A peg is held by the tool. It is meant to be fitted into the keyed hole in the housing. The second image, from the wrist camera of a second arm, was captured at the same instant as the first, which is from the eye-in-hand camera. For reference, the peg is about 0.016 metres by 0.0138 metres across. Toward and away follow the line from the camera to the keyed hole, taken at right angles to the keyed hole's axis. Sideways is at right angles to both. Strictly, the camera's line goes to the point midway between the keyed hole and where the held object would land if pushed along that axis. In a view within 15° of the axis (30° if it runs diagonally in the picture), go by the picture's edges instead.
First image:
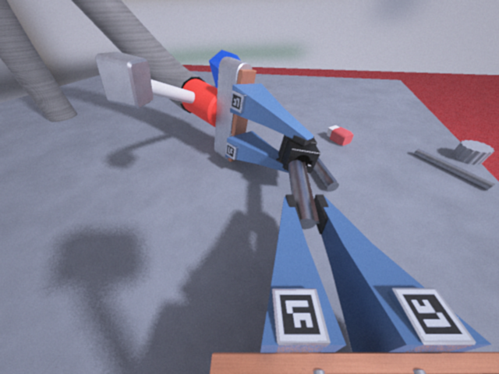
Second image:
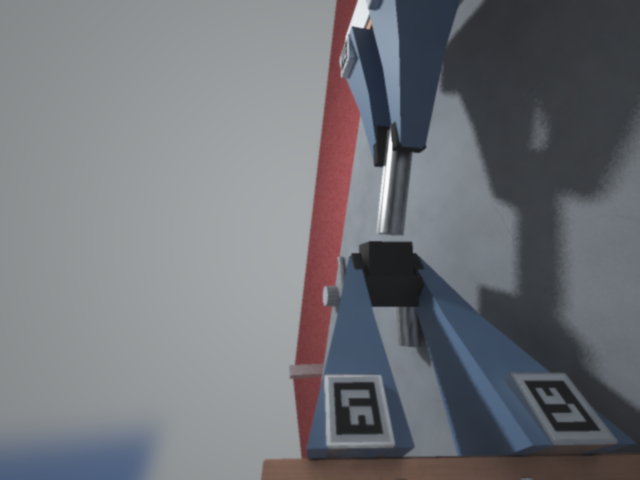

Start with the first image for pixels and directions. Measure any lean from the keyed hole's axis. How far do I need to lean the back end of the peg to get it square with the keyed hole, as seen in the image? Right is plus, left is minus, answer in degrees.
6°
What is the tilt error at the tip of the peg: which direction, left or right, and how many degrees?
Right, 6°
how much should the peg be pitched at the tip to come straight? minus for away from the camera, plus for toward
-4°
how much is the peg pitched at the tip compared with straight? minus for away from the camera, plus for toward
+4°
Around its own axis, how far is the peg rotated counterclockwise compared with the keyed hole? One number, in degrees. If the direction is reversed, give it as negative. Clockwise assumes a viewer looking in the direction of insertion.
34
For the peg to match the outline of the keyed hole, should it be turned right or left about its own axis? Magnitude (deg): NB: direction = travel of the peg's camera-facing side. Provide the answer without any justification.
right, 34°
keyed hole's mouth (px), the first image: [302, 162]
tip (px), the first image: [295, 166]
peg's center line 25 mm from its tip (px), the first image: [298, 185]
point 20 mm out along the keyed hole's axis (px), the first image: [307, 174]
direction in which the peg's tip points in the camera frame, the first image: [0.06, -0.73, 0.68]
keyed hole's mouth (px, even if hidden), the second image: [383, 243]
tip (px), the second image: [390, 234]
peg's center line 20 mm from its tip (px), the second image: [394, 199]
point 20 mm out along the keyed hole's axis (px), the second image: [382, 209]
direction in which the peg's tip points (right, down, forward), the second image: [-0.12, 0.99, -0.04]
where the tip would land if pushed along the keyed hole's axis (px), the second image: [390, 242]
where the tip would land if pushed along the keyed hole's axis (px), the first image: [294, 163]
